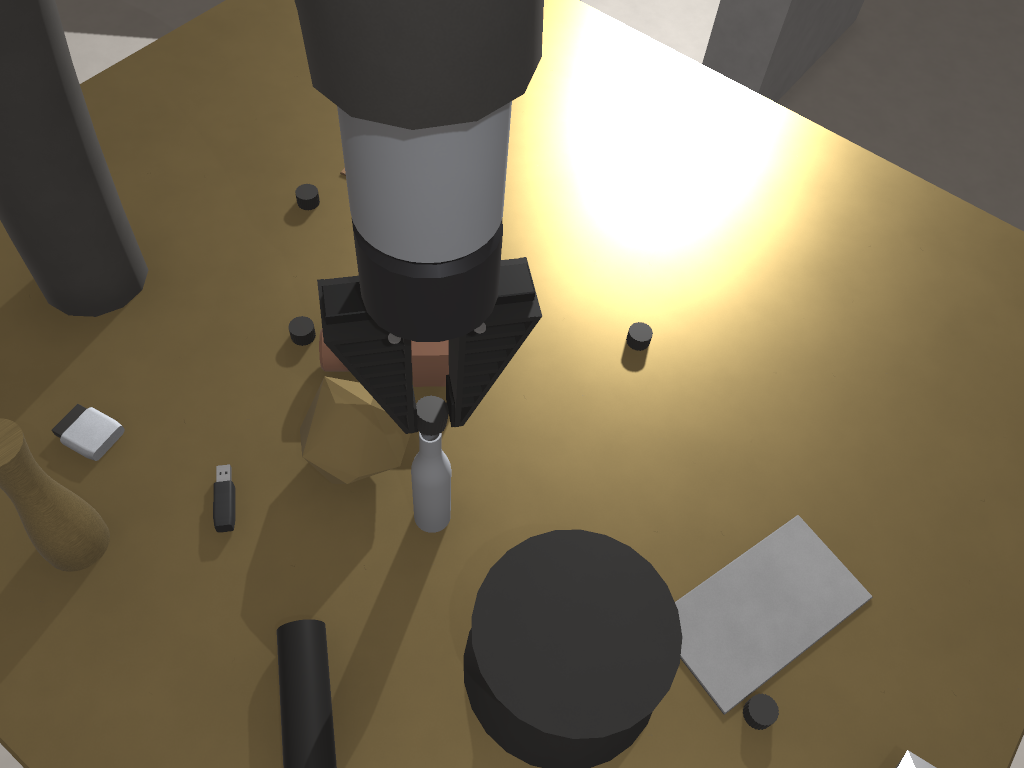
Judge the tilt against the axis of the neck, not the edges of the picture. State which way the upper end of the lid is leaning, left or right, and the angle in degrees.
Right, 7 degrees
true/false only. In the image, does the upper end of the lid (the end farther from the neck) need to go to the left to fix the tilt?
true
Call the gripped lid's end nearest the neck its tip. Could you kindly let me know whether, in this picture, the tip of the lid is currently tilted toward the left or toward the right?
The tip is tilted toward the left.
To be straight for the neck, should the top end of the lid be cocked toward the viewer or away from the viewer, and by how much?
Toward the viewer, 6°
